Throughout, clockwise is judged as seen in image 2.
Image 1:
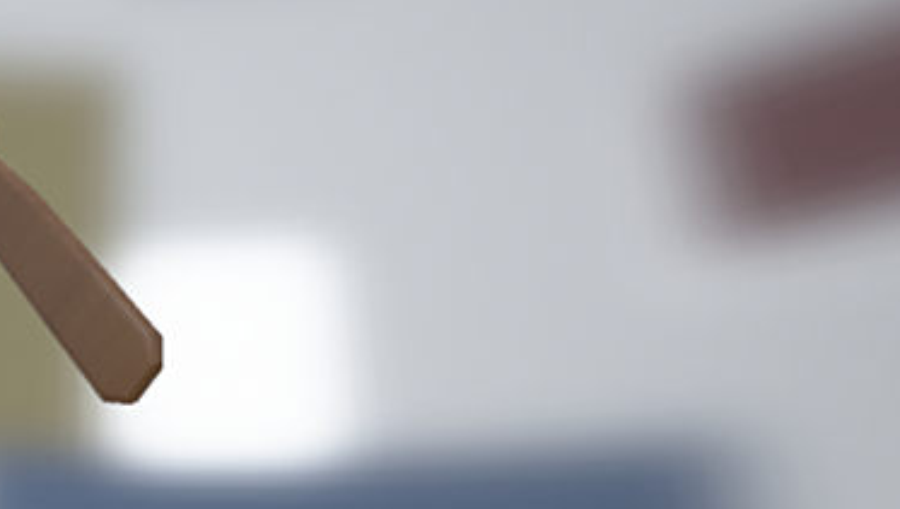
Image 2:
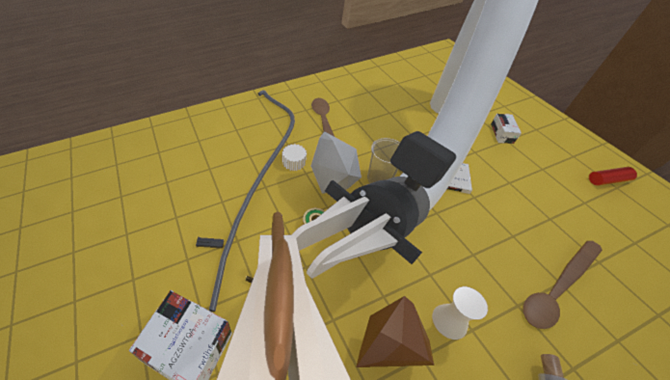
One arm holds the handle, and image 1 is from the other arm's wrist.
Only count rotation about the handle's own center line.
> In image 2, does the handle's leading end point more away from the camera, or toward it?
Away

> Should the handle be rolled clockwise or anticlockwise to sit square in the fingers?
Anticlockwise

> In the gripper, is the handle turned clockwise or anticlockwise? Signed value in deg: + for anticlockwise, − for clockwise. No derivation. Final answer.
-4
